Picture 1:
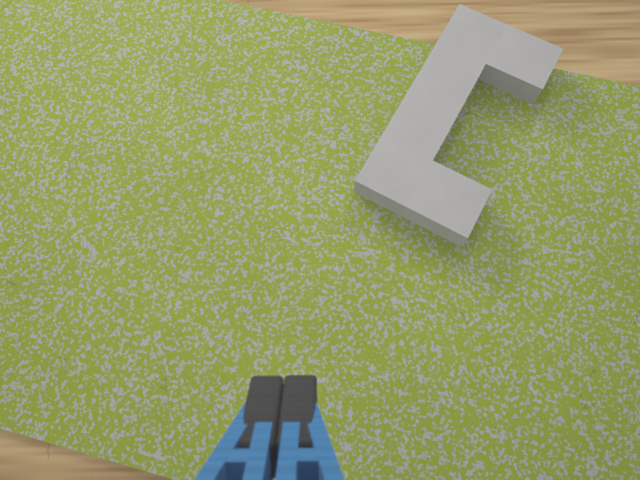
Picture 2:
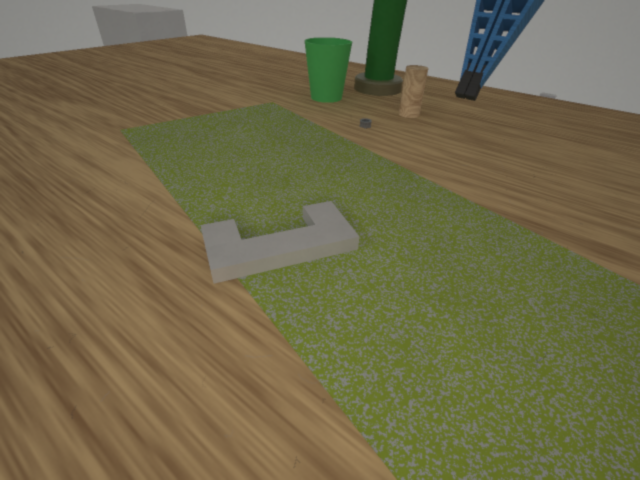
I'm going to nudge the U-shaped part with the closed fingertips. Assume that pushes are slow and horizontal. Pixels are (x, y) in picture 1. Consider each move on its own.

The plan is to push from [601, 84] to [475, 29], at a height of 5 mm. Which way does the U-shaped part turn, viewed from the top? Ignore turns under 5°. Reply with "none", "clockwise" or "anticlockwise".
anticlockwise

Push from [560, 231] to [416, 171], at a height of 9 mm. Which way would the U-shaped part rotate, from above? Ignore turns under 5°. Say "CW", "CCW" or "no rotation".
CW

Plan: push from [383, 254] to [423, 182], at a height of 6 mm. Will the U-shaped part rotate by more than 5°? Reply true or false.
false

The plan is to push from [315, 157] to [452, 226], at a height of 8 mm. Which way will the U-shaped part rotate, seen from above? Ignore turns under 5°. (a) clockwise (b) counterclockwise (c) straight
b

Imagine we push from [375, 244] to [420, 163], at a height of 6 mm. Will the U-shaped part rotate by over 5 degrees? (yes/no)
no
